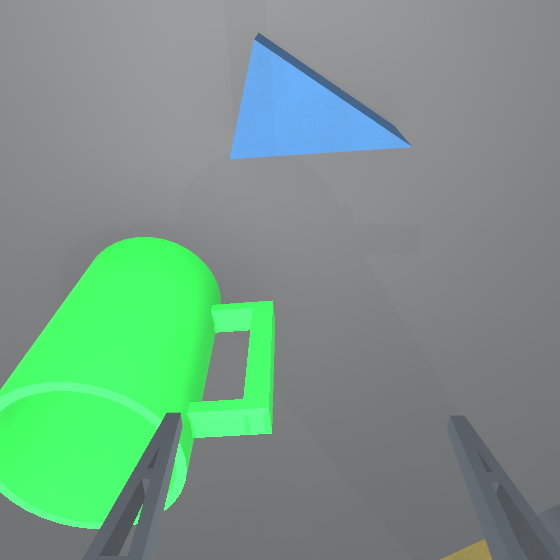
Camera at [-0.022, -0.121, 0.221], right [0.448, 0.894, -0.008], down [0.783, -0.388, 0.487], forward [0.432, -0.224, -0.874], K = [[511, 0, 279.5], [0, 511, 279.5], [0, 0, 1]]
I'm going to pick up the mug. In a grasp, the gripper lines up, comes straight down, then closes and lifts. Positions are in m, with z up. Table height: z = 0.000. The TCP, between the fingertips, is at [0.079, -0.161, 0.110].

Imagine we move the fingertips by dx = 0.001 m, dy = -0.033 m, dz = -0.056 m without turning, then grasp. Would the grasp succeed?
Yes

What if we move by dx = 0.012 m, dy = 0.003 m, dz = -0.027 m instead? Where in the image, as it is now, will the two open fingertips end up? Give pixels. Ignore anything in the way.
[221, 382] and [446, 384]

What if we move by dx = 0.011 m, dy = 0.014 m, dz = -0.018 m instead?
[246, 388] and [485, 391]
